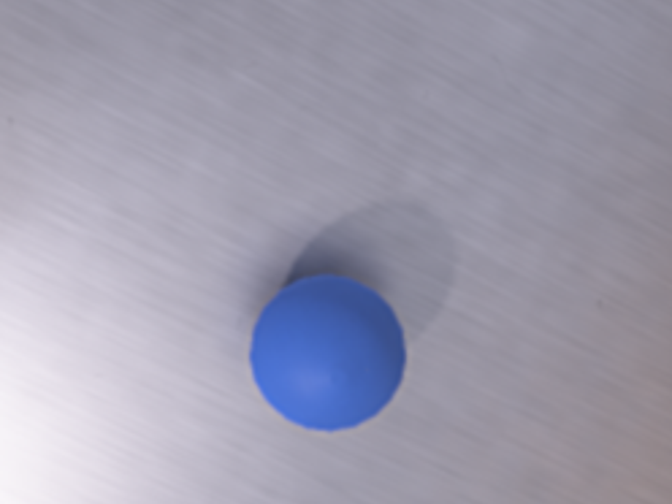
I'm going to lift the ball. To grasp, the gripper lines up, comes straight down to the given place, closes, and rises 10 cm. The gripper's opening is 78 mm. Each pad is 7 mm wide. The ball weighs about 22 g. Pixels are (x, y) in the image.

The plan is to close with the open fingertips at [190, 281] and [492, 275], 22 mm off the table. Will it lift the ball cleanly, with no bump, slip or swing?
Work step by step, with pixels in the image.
Way in: clear.
The fingers overlap it by 11 mm from their tips.
They only catch its edge, so the first finger pushes it aside.
Answer: No.
